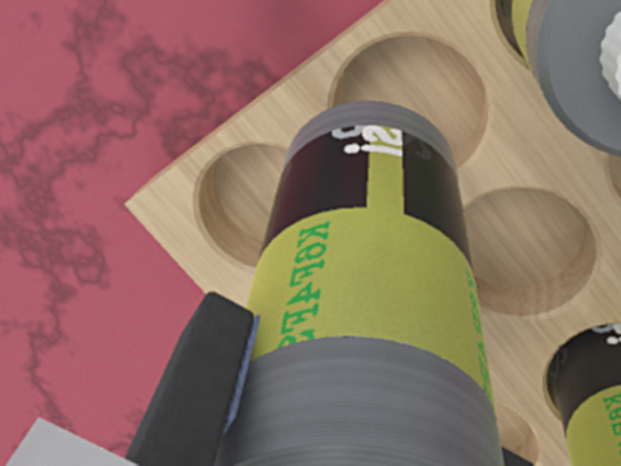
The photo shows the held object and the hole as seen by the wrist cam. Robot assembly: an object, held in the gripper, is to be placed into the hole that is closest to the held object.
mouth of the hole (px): x=408, y=113
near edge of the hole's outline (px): x=426, y=38
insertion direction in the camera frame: [0.14, -0.33, 0.94]
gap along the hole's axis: 41.8 mm
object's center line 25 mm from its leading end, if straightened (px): x=357, y=215
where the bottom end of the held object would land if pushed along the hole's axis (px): x=384, y=120
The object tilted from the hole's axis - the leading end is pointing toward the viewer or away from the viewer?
toward
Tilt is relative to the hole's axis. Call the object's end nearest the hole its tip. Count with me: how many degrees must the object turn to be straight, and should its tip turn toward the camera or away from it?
9.8 degrees, away from the camera.
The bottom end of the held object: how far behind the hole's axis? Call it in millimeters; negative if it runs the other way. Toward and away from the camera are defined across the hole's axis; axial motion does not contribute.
4.3
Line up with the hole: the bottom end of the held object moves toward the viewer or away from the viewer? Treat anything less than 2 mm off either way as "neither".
toward
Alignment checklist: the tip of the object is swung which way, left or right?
left
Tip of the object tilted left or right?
Left
